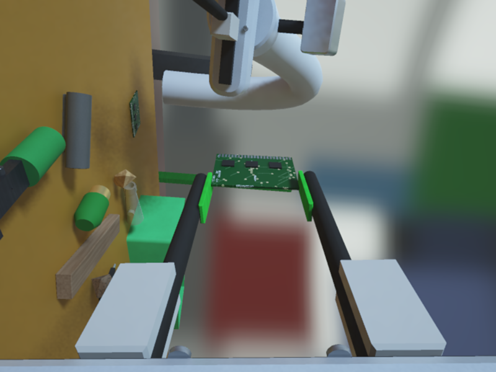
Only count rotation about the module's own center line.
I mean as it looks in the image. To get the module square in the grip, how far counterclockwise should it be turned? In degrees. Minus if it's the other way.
+4
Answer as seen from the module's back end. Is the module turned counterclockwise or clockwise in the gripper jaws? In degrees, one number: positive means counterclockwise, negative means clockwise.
-4
